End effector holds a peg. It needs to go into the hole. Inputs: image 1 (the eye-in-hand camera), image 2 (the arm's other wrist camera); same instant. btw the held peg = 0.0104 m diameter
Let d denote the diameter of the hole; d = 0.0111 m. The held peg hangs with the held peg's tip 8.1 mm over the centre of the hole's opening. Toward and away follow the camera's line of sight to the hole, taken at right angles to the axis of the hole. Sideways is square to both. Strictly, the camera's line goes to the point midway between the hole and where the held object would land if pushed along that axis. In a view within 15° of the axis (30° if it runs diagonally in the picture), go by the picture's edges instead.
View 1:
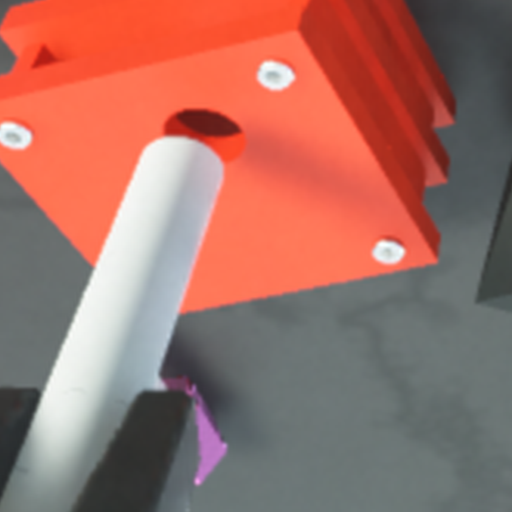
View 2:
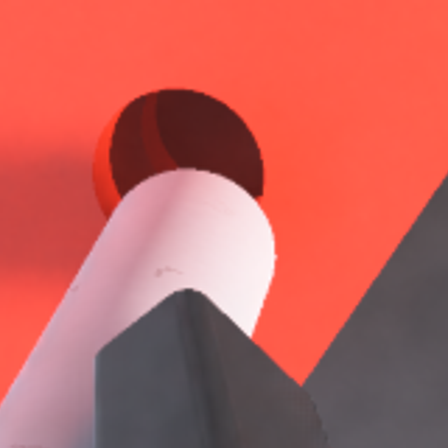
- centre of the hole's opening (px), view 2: [177, 175]
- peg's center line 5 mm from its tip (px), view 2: [179, 273]
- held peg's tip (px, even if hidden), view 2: [191, 249]

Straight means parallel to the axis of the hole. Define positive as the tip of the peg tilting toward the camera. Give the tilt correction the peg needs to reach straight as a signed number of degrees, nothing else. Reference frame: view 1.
4

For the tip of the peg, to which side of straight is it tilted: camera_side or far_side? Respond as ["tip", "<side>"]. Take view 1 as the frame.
["tip", "far_side"]
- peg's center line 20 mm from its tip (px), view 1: [140, 281]

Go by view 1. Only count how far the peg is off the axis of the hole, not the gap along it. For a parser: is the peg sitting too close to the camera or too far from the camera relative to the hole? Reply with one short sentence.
It is too close to the camera.

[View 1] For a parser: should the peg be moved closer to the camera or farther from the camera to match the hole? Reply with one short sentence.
It should be moved farther from the camera.
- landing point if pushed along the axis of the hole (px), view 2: [214, 218]
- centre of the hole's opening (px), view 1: [204, 136]
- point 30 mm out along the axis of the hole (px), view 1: [145, 321]
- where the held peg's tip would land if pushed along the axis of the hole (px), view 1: [199, 118]
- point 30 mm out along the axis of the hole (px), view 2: [72, 294]
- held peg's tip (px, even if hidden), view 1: [184, 163]

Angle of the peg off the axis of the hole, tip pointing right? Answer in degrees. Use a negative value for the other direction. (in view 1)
2

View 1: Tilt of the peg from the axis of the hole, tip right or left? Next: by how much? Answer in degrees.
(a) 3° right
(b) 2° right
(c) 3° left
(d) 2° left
b
